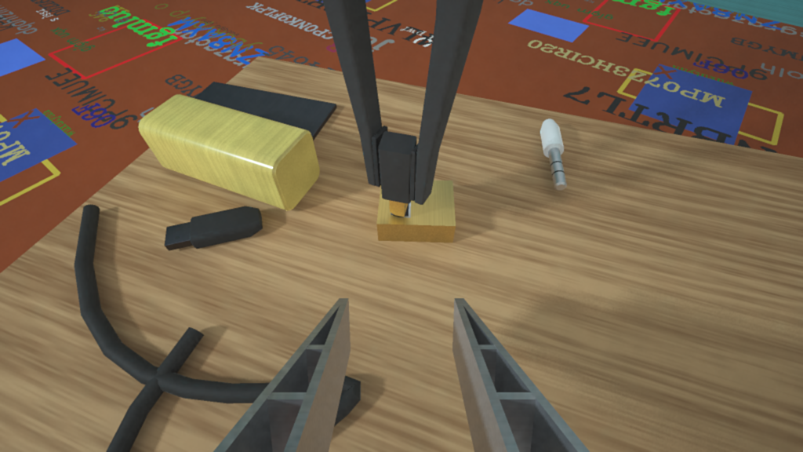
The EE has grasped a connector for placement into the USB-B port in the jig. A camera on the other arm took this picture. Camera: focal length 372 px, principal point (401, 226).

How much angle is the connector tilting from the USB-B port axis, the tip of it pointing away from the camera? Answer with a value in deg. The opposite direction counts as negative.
6.1
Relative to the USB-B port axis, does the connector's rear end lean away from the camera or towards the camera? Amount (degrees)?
Towards, 6.1°
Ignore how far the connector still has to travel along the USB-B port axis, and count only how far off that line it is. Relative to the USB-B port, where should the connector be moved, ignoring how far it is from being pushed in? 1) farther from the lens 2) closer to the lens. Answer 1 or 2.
1
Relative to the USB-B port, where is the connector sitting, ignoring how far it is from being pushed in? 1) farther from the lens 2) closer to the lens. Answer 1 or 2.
2
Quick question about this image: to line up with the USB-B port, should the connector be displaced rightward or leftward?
It should be displaced rightward.
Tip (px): (398, 208)
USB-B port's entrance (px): (400, 209)
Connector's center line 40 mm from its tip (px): (397, 148)
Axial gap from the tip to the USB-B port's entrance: 2 mm
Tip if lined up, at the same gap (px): (400, 206)
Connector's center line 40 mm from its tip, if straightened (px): (397, 141)
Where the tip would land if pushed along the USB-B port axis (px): (398, 211)
